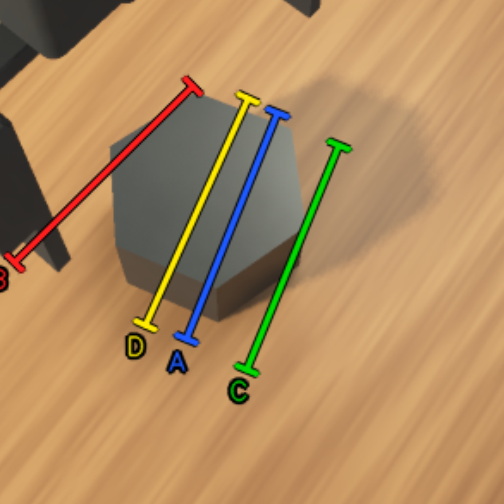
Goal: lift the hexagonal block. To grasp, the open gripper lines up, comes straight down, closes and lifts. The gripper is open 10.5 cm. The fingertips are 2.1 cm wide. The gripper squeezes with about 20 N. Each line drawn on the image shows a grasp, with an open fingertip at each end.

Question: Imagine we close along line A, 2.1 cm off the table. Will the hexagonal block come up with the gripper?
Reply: Yes
